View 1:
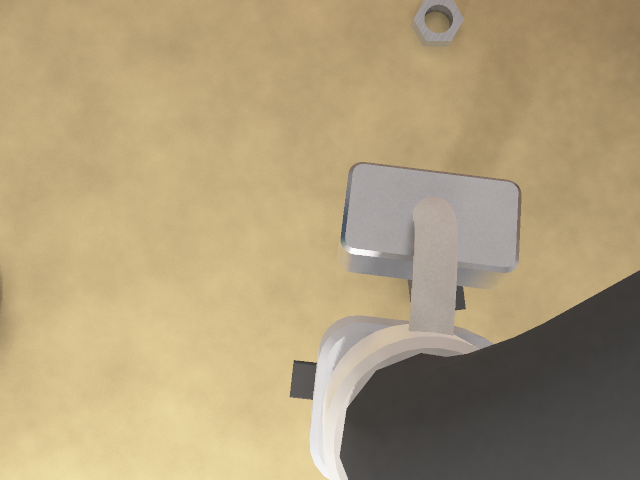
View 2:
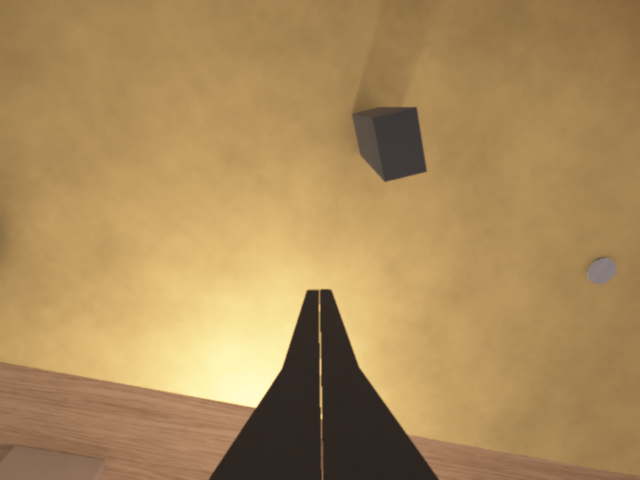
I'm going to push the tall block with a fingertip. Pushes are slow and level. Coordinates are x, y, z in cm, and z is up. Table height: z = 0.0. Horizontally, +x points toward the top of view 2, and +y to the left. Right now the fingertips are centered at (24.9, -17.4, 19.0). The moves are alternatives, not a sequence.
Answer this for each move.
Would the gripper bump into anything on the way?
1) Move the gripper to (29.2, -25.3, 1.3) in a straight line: Yes.
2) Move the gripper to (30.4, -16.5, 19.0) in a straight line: No.
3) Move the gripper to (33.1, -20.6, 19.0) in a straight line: No.
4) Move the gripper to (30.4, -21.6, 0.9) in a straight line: Yes.
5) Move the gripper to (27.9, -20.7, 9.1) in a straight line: Yes.
